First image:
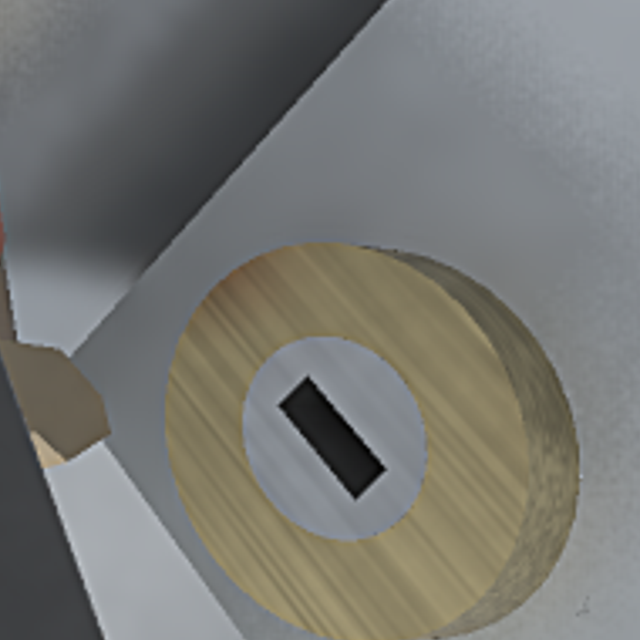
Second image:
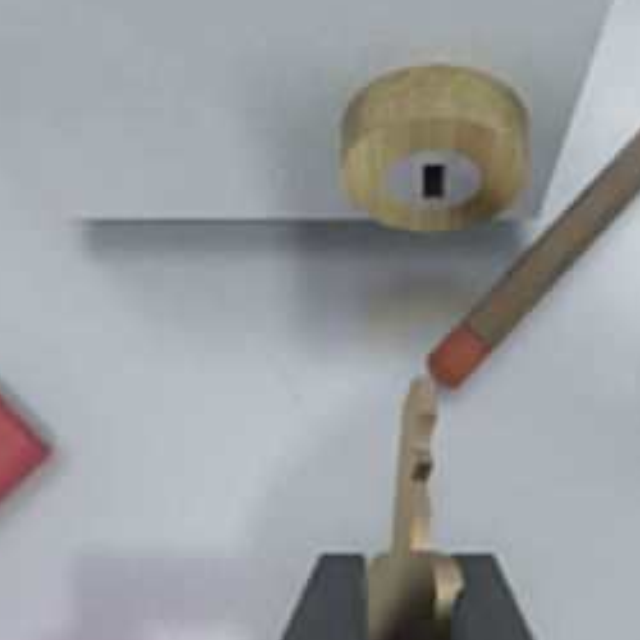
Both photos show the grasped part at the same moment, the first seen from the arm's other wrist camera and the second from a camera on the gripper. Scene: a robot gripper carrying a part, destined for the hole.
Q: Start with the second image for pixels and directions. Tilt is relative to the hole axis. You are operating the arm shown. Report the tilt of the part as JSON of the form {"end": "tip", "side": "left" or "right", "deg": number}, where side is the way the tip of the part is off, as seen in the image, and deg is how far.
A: {"end": "tip", "side": "right", "deg": 5}

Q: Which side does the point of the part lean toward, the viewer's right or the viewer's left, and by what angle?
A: The viewer's right, 5°

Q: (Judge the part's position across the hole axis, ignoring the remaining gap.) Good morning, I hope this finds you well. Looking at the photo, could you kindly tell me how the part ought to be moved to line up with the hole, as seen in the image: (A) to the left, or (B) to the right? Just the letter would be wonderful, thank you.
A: B

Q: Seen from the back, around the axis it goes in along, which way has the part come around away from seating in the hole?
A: Clockwise
